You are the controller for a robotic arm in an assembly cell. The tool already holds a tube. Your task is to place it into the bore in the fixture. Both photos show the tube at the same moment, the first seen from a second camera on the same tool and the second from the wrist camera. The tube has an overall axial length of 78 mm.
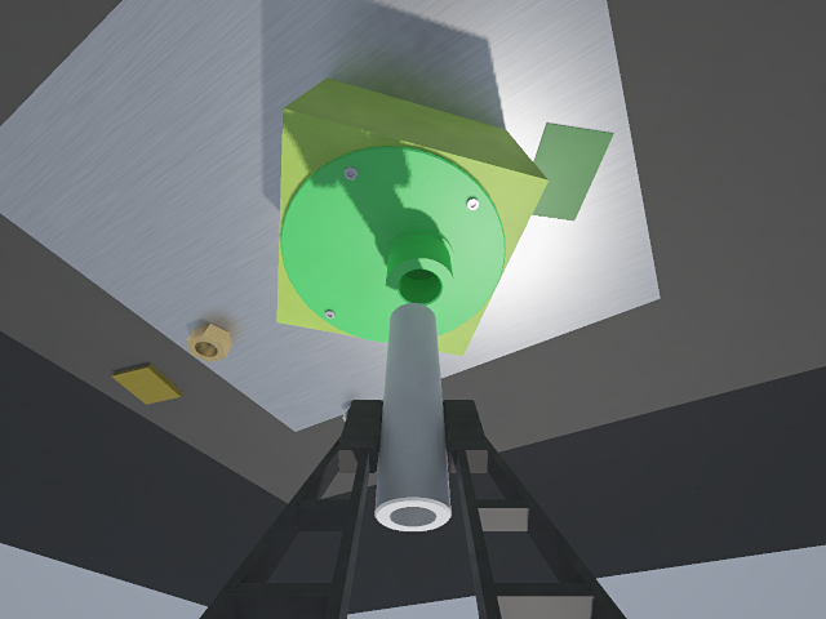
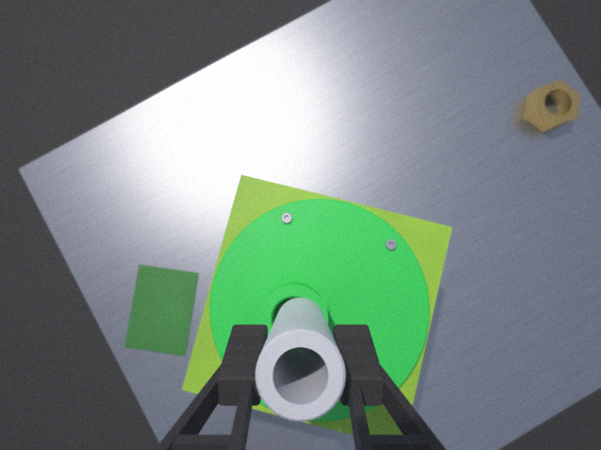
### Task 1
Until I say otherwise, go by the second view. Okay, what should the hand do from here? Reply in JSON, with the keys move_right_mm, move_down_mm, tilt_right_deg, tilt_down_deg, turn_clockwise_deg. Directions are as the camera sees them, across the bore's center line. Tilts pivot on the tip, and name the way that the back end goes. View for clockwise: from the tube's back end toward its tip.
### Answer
{"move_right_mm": -3.3, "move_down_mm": 2.1, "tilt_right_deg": 0, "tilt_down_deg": 0, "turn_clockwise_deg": 0}
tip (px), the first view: (413,321)
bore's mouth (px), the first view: (419,288)
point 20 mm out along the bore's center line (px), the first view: (420,315)
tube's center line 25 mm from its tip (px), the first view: (413,365)
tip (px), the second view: (300,321)
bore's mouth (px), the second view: (293,319)
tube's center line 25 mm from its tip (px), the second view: (300,332)
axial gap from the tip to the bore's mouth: 21.6 mm
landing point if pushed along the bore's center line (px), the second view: (300,314)
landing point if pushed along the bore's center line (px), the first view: (413,291)
